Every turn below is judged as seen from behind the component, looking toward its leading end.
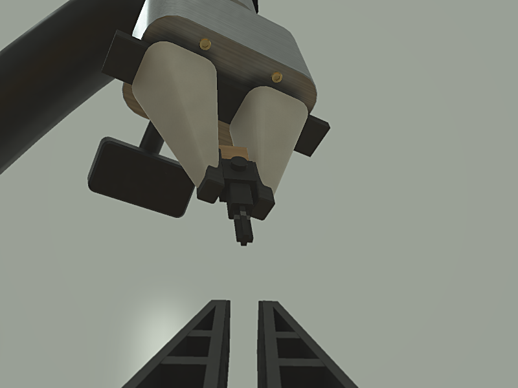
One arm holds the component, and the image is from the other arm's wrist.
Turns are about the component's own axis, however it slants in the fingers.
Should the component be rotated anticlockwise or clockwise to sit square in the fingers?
Anticlockwise
